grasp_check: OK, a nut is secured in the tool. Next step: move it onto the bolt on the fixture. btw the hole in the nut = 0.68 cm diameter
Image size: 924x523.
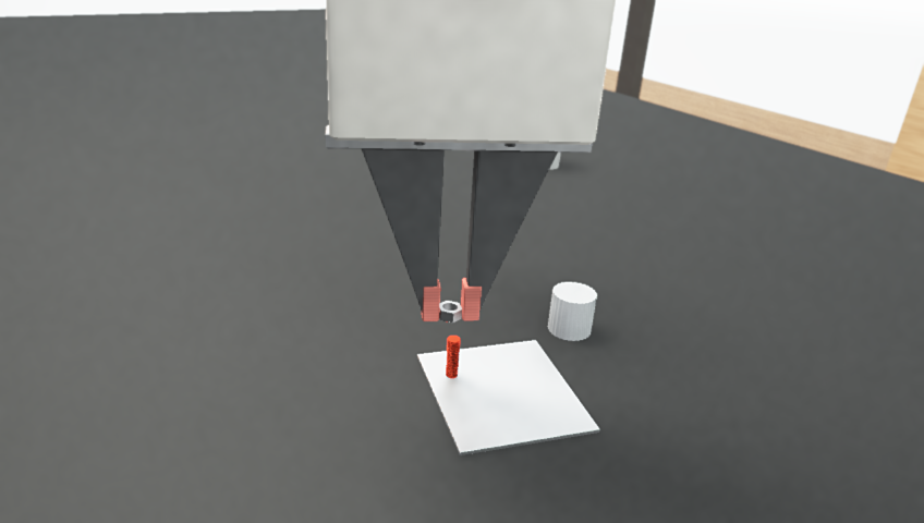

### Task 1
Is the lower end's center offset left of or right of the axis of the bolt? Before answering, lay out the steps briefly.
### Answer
Lower end at (449, 316), bolt at (454, 338)
Gap along the axis ≈ 12.1 mm
Pushed straight on, it lands at (447, 340)
Its miss has a component of 6.1 px left
Scale that way ≈ 2.23 px/mm
Offset = 6.1 / 2.23 = 2.7 mm
Answer: left

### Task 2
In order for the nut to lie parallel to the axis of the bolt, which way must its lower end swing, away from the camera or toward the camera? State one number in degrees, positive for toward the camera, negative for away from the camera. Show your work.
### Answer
Lower end at (449, 316)
10 mm back along its center line: (451, 297)
If it were straight, that would be at (450, 297)
The difference has a component of 0.0 px away from the camera
At about 1.13 px/mm, that's 0.0 / 1.13 = 0.0 mm
Its rear end leans asin(0.0 / 10) = 0° that way
Answer: 0
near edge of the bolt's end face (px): (453, 342)
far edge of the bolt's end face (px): (454, 335)
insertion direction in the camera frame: [-0.05, 0.89, 0.45]
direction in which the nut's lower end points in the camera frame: [-0.09, 0.89, 0.45]
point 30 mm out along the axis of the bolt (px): (457, 279)
